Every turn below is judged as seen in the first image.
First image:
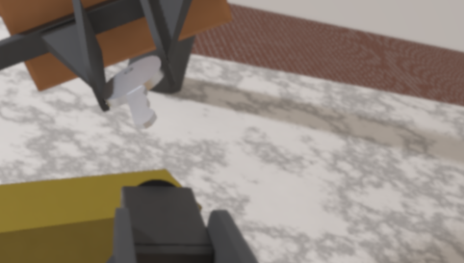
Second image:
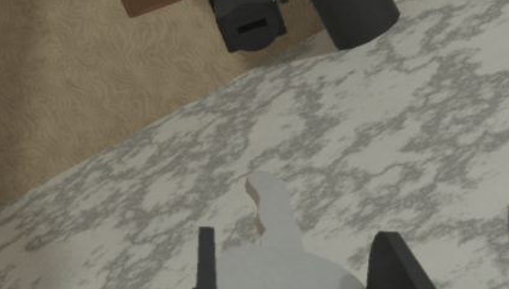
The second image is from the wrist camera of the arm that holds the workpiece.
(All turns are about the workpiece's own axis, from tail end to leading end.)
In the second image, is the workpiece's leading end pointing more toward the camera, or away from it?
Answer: away

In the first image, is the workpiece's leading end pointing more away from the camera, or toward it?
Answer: toward

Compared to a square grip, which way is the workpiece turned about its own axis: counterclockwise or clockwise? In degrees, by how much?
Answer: 10° counterclockwise
